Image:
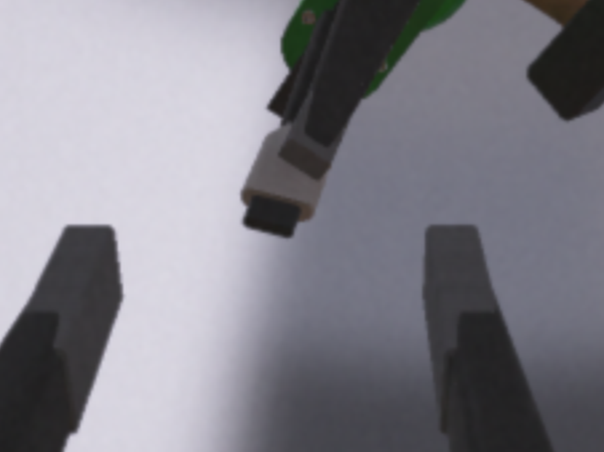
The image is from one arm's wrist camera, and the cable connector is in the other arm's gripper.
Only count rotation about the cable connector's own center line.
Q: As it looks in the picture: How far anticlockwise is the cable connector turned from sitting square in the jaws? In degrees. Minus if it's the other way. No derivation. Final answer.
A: 22
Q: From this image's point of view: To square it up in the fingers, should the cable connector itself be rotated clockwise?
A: yes
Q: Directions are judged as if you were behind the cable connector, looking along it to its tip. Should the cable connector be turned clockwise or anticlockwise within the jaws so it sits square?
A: anticlockwise
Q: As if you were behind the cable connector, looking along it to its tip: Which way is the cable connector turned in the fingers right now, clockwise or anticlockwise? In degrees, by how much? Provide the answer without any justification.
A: 22° clockwise
